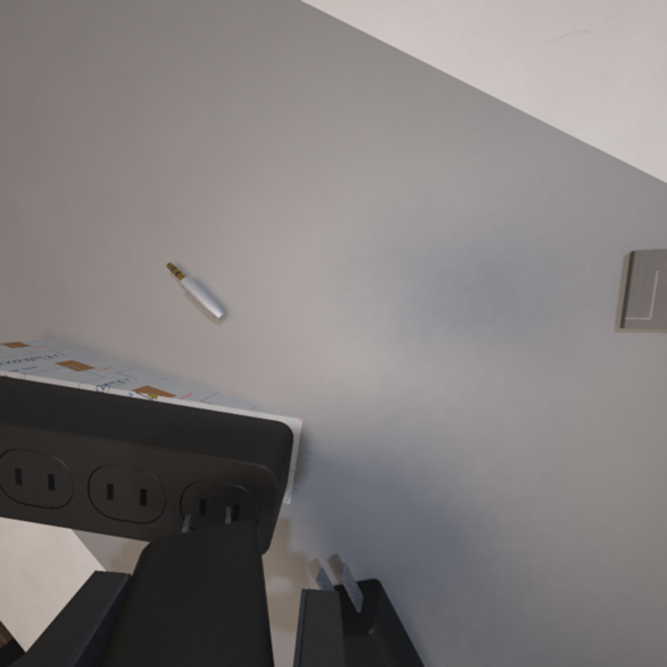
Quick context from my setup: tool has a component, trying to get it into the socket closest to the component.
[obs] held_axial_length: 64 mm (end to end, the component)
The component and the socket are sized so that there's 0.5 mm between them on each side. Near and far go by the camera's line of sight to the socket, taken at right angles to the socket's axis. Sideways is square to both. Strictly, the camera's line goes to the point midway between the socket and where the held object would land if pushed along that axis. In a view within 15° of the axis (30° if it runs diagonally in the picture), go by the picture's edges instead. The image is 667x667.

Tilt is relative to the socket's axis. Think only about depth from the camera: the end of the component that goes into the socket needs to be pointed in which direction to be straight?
Toward the camera
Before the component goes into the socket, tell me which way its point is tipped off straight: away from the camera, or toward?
Away
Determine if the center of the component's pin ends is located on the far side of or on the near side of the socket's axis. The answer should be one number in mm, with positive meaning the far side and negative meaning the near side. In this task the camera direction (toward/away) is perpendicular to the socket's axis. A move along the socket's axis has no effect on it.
-2
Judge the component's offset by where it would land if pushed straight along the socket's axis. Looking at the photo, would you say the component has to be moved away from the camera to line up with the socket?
Yes
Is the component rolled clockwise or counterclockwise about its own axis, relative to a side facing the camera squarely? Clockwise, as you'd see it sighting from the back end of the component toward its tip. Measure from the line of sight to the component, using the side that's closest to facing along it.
Counterclockwise
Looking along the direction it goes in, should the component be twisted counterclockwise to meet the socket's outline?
No.
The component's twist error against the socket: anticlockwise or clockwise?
The twist error is anticlockwise.
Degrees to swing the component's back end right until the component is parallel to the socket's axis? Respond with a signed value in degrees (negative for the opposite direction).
-18
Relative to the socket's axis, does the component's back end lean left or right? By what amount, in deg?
18° right
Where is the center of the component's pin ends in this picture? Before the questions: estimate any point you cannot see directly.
[208, 518]
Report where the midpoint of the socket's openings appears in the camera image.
[219, 510]
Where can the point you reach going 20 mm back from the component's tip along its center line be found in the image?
[202, 571]
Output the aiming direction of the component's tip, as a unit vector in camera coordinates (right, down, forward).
[-0.35, -0.11, 0.93]
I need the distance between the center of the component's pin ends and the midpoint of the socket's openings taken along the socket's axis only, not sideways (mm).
6
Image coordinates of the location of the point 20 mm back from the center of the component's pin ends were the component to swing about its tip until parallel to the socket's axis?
[172, 580]
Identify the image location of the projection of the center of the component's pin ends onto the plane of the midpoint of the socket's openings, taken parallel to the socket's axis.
[217, 503]
